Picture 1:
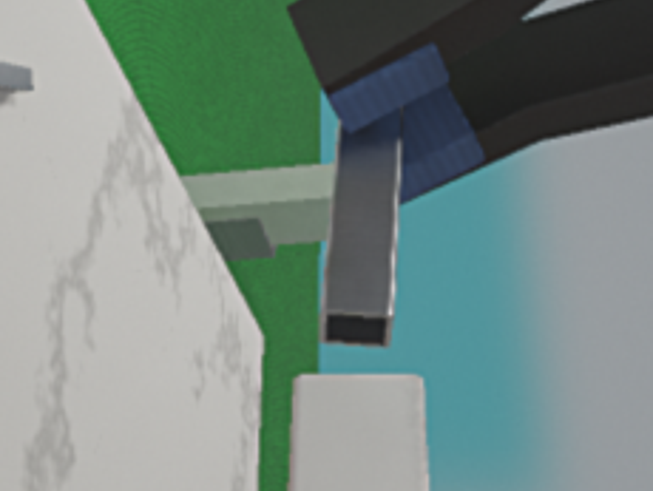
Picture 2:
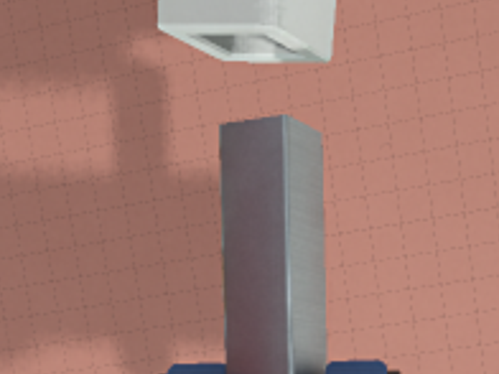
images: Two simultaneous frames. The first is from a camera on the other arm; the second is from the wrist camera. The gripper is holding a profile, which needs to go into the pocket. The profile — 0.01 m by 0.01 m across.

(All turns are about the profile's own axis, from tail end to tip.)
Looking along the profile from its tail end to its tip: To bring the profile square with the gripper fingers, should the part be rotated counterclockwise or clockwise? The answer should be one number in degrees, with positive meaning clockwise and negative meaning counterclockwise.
23
